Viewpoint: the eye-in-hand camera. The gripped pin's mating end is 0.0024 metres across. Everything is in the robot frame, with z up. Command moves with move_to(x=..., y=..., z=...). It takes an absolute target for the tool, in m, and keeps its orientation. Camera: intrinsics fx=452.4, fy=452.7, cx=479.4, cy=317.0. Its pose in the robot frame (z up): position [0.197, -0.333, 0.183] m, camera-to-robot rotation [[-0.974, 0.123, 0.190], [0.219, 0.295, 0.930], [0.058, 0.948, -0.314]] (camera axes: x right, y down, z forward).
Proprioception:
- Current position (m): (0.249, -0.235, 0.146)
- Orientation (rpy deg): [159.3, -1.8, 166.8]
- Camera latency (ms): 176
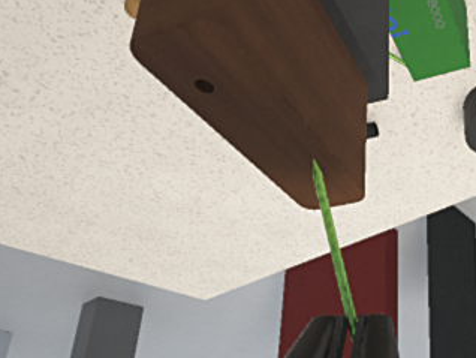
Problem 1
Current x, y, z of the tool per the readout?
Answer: (0.249, -0.235, 0.146)
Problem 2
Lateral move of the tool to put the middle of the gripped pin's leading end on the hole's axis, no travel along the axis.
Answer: move_to(x=0.263, y=-0.256, z=0.146)
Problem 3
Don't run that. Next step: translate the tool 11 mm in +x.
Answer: move_to(x=0.260, y=-0.235, z=0.146)
